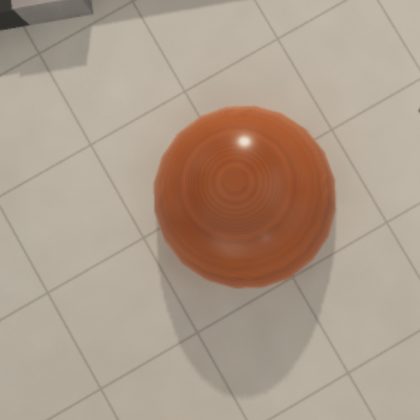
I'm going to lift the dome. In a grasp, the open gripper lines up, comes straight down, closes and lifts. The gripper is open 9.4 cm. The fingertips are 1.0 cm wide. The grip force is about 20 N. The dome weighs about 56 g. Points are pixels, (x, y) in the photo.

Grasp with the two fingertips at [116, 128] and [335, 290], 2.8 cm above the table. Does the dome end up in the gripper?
No
